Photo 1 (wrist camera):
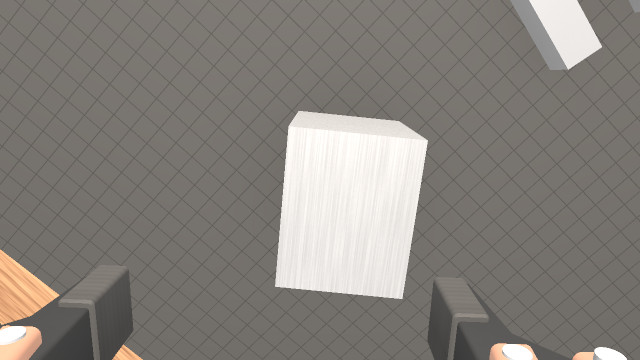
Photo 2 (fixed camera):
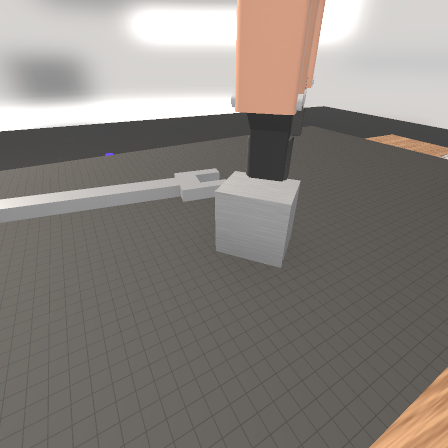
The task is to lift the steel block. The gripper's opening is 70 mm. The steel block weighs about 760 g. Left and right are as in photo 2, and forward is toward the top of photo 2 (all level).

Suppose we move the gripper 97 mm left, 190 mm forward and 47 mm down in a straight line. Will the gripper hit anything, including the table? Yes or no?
No
